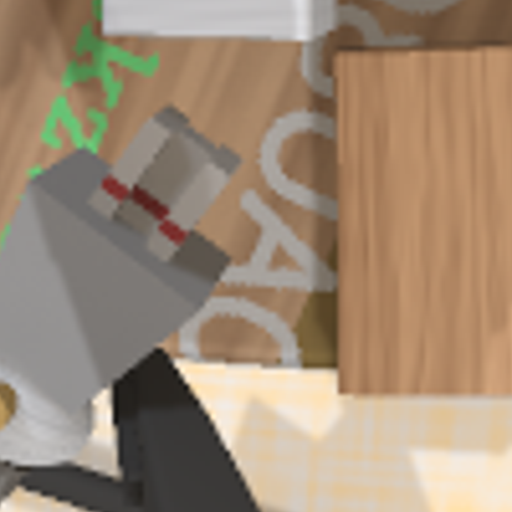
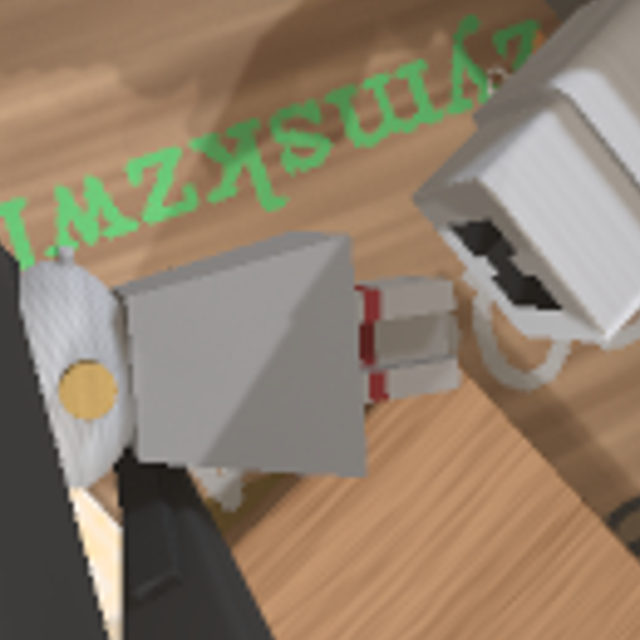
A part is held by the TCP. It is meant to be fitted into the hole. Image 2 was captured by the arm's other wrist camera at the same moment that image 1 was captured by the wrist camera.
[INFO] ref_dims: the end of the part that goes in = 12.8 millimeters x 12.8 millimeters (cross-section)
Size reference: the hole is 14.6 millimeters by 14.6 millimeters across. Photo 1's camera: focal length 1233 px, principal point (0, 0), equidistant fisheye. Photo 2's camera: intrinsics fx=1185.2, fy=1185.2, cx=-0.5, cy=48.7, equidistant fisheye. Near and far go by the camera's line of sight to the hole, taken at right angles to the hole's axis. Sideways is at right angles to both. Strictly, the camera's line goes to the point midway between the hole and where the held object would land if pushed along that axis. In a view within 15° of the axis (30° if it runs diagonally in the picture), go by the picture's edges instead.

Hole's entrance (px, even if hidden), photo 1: (225, 32)
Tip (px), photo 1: (198, 138)
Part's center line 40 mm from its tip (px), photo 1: (31, 361)
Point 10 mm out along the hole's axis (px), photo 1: (224, 106)
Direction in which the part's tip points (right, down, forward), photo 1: [0.53, -0.81, -0.24]
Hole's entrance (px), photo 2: (503, 266)
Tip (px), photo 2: (437, 329)
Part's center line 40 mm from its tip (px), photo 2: (109, 371)
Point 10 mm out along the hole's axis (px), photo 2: (449, 319)
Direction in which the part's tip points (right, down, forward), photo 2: [1.00, -0.08, 0.02]
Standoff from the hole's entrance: 13.5 mm
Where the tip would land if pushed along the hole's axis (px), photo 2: (514, 253)
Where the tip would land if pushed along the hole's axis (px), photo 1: (200, 34)

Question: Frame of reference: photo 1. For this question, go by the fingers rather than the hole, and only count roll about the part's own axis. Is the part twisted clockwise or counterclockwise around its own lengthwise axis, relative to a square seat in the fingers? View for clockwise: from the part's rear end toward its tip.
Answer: Counterclockwise

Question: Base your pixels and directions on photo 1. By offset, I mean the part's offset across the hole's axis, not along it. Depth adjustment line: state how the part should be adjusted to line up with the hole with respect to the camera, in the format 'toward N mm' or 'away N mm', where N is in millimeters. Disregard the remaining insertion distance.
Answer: away 5.8 mm

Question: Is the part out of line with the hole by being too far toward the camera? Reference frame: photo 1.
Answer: Yes

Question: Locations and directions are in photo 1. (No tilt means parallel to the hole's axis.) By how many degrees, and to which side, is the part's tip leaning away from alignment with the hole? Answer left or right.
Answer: 34 degrees, right

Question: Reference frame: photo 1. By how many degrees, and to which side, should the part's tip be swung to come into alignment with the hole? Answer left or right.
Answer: 34 degrees, left

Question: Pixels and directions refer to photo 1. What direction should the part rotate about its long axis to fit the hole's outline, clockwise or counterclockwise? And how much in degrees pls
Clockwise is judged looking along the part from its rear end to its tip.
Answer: Counterclockwise, 4°

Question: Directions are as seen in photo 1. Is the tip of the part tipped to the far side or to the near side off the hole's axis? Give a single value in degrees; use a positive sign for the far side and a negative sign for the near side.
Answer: -8
